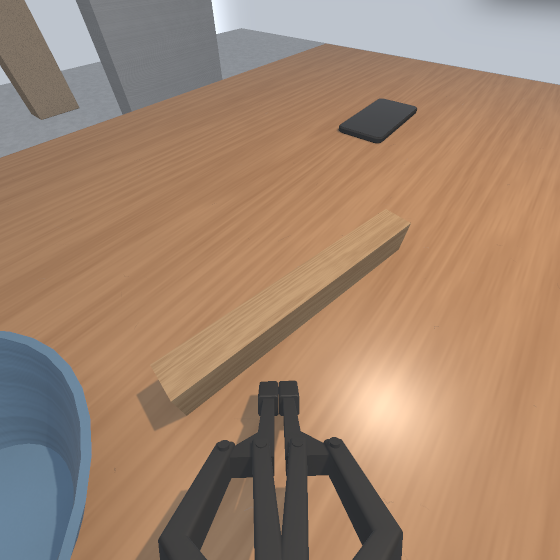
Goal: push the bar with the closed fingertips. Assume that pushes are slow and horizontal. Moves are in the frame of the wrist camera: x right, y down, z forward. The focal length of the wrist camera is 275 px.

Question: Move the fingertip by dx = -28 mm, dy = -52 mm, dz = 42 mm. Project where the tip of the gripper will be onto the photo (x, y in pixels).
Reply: (241, 297)

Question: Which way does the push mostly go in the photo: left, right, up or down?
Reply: up

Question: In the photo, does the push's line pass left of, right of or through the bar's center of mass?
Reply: Left of it

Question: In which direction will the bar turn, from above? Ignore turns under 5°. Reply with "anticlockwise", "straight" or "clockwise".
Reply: clockwise

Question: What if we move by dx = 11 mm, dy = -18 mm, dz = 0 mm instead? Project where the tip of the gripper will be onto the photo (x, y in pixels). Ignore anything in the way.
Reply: (297, 359)
